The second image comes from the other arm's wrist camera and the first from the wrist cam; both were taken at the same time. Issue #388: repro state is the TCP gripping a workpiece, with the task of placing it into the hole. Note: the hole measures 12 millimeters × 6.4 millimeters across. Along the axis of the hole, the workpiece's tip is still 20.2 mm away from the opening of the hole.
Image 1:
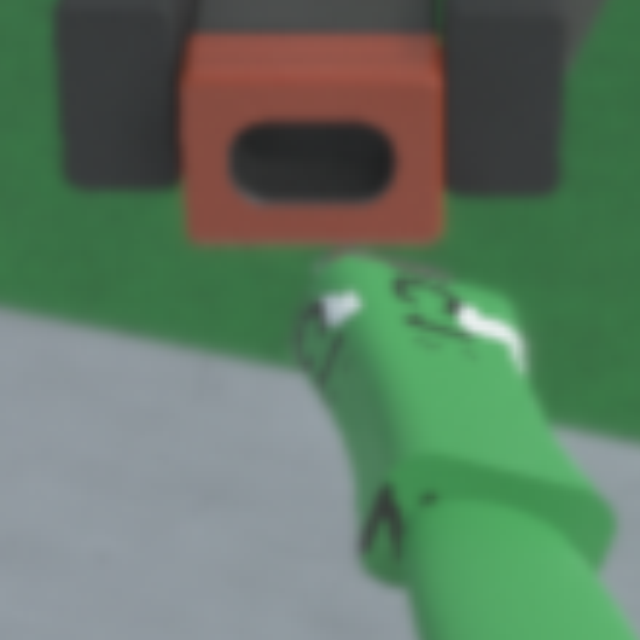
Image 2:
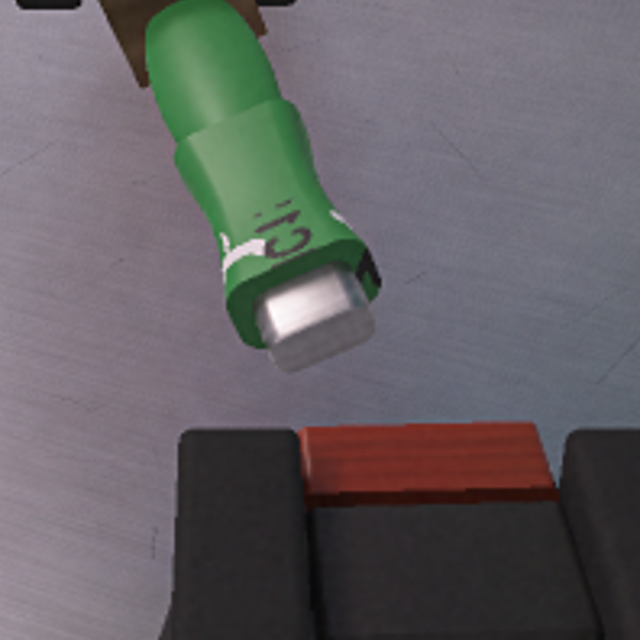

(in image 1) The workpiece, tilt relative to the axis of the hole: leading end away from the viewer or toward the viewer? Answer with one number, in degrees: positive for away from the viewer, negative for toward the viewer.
3

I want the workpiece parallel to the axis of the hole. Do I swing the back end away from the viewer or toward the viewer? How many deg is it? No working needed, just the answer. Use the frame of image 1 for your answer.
3 degrees away

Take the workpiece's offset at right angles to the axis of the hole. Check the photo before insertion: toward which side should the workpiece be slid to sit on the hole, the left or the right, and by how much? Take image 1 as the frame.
The left, 5.4 mm

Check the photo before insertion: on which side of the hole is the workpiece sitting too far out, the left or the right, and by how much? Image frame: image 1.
The right, 5.4 mm

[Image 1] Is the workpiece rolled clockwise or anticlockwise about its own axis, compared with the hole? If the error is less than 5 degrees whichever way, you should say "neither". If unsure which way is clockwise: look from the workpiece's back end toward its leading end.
clockwise

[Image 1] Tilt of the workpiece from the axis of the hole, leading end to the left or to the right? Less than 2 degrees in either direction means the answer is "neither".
left

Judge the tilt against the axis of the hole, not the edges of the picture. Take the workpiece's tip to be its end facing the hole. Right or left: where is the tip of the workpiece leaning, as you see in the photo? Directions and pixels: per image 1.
left
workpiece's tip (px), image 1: [383, 289]
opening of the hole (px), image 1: [311, 163]
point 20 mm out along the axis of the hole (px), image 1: [305, 291]
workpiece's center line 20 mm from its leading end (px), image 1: [440, 424]
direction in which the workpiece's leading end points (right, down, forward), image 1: [-0.17, -0.50, 0.85]
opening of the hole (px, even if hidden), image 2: [412, 487]
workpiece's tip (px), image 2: [324, 340]
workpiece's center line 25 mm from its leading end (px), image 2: [261, 195]
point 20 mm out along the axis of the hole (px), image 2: [382, 343]
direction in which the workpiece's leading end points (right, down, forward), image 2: [0.22, 0.54, -0.82]
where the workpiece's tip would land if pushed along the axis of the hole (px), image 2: [346, 486]
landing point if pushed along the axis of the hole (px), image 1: [384, 160]

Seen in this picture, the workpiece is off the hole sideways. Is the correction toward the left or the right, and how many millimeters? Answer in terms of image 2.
Toward the right, 5.3 mm

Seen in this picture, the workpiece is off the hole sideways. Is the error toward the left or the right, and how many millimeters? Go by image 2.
Toward the left, 5.3 mm
